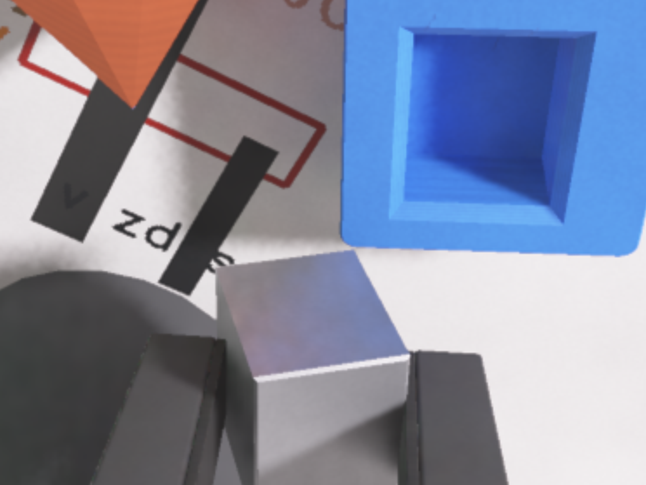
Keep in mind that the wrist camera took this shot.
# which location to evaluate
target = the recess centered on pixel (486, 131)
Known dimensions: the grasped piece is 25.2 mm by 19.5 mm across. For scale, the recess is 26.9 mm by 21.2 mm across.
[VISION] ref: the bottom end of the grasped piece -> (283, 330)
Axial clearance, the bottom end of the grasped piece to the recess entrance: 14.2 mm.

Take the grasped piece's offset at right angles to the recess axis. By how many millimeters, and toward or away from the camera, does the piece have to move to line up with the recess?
25 mm toward the camera.
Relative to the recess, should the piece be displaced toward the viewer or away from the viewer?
Toward the viewer
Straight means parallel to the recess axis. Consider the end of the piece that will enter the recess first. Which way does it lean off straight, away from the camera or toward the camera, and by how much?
Away from the camera, 4.6°
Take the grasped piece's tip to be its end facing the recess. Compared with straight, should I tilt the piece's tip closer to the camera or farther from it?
Closer to the camera.
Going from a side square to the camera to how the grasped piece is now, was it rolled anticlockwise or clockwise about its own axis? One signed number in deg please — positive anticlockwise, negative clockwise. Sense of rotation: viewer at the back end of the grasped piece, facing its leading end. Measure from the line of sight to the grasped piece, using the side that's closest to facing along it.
-17.8
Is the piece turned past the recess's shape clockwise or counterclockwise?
clockwise
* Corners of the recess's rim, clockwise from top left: (413, 41), (578, 45), (551, 214), (403, 209)
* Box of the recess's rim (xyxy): [403, 41, 578, 214]
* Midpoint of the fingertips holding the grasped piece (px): (313, 381)
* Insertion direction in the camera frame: [0.07, -0.64, 0.77]
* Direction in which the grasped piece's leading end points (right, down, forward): [-0.24, -0.55, 0.80]
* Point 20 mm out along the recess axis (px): (495, 219)
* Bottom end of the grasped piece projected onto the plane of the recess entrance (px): (291, 268)
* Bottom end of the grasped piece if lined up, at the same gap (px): (492, 192)
